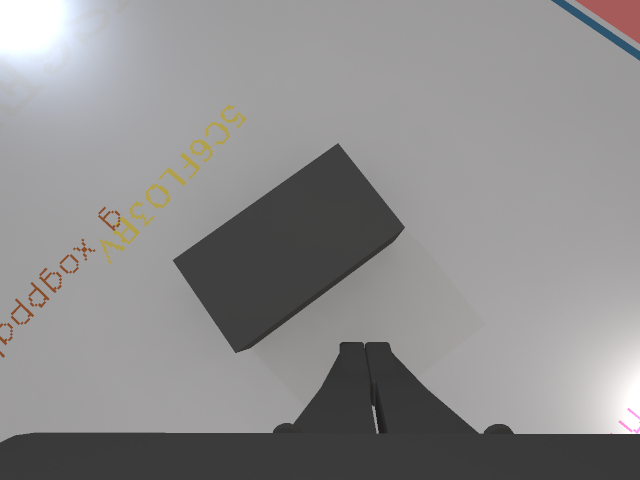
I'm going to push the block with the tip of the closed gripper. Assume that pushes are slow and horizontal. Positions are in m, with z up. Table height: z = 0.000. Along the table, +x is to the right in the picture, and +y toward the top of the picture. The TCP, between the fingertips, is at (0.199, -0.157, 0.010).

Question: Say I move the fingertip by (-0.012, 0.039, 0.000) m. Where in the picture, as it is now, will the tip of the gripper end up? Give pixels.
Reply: (323, 221)

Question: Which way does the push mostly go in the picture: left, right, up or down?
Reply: up

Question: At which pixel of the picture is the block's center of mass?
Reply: (292, 250)

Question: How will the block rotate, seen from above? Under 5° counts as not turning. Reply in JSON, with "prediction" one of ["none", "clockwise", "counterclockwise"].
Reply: {"prediction": "counterclockwise"}

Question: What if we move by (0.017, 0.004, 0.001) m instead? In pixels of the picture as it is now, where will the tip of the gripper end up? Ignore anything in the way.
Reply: (423, 337)

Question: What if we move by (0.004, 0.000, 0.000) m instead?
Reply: (377, 353)

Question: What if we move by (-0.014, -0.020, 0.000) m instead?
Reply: (317, 427)
